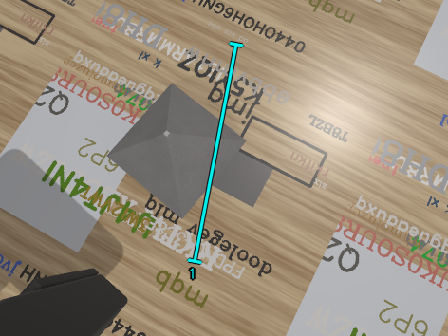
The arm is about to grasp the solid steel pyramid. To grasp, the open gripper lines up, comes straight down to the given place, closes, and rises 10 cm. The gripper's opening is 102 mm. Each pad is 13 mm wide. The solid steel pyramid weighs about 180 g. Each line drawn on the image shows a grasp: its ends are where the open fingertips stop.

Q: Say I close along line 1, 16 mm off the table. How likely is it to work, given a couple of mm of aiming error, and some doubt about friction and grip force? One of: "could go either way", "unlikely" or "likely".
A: unlikely
